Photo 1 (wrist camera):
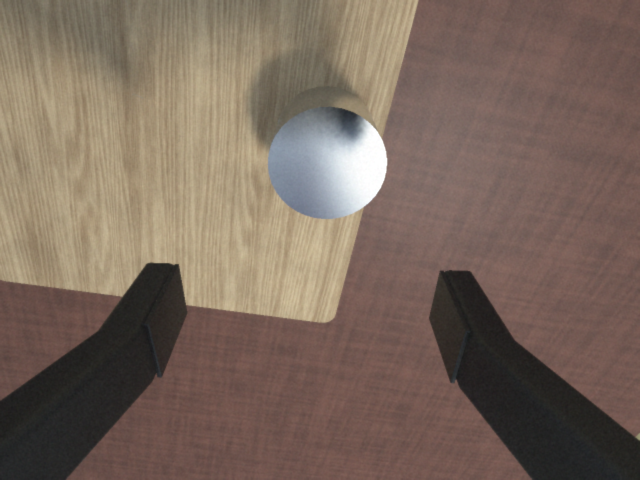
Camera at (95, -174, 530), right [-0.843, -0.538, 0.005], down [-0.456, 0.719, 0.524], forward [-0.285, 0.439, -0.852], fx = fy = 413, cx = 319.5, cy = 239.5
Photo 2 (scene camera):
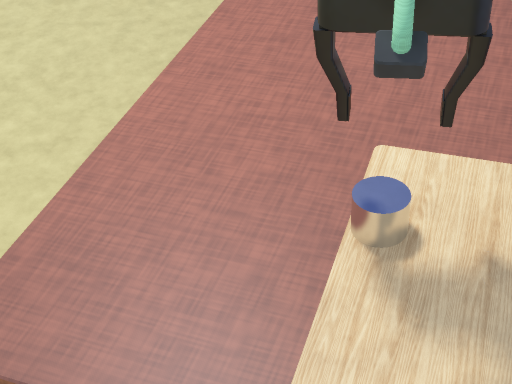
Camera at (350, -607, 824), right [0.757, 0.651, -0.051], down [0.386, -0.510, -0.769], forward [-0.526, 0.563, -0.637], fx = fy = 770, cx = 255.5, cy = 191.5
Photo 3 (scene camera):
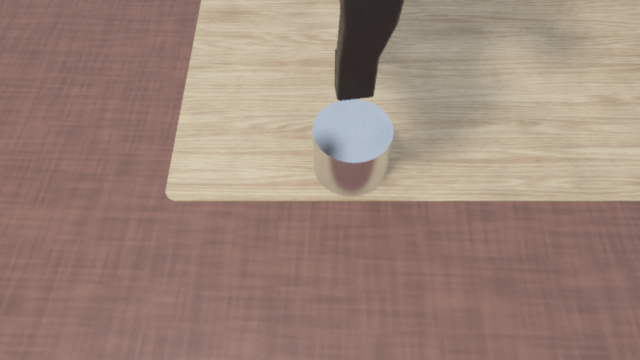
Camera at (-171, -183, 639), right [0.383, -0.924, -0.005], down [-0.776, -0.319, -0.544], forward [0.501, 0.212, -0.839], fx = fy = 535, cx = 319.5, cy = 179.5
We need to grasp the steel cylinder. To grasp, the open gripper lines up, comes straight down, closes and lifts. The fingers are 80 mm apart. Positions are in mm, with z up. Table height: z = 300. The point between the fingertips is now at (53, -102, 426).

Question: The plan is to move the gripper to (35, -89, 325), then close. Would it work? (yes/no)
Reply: no

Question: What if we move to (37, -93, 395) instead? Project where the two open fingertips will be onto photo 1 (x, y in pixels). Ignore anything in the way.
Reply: (233, 271) and (430, 276)

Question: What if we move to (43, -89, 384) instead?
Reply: (221, 256) and (408, 261)

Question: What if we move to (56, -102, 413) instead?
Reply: (186, 260) and (417, 266)
